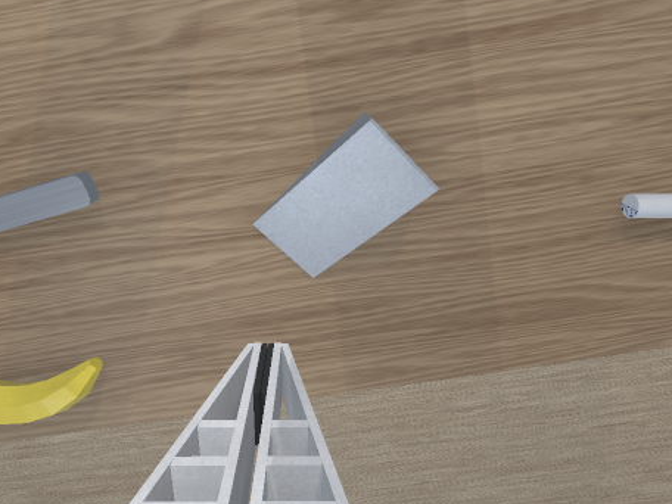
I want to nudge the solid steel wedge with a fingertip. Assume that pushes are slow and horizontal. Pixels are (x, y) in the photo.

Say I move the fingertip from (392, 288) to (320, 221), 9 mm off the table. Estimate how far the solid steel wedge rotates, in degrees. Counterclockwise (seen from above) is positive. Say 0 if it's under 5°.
-32
